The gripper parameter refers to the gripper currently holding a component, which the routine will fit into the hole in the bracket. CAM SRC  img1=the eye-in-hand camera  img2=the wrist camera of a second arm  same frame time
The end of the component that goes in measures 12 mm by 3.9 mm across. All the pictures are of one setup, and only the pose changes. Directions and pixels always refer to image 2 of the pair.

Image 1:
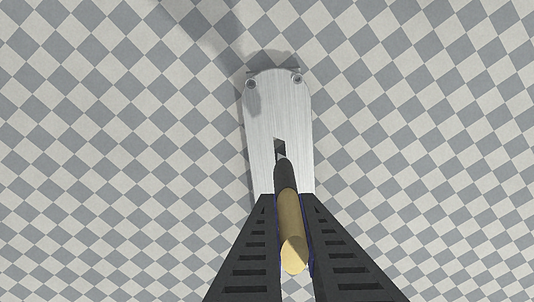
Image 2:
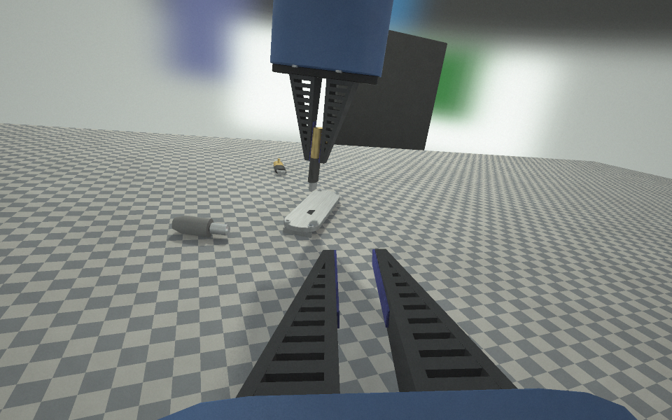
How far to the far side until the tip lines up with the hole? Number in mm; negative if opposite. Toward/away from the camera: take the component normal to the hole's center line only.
3.3
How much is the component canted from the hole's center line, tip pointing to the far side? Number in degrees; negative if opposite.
0

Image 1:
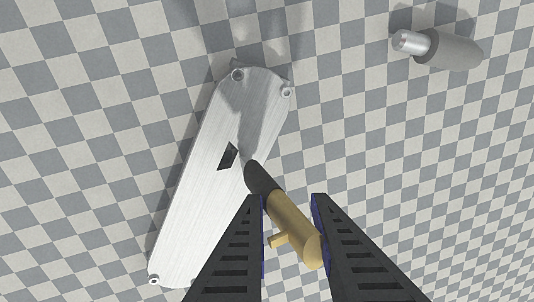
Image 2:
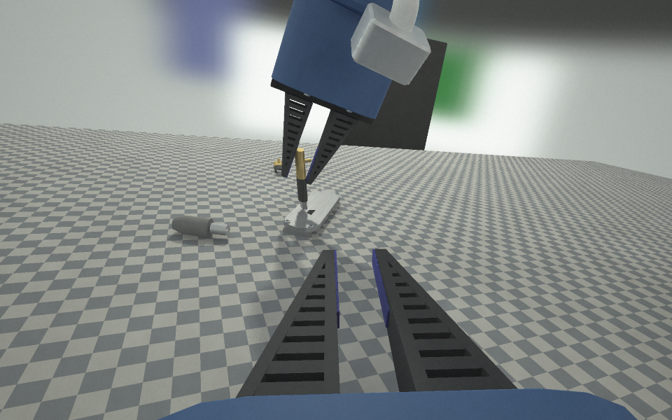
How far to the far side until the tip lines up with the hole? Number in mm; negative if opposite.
-2.4
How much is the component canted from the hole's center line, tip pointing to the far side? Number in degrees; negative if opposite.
5

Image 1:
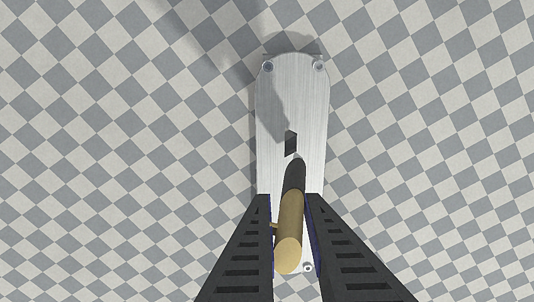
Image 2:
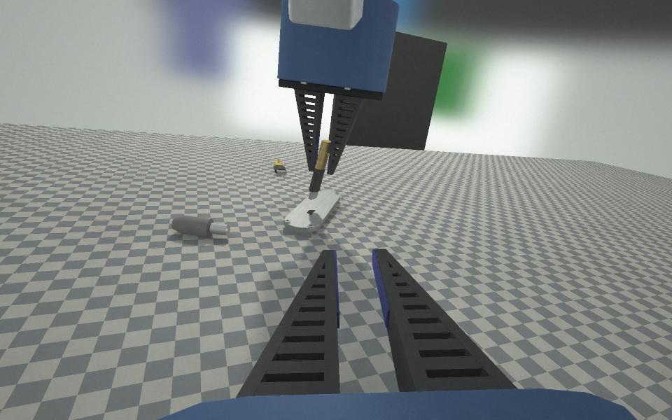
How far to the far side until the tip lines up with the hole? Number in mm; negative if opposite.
-4.8
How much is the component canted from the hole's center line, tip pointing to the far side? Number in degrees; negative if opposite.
1
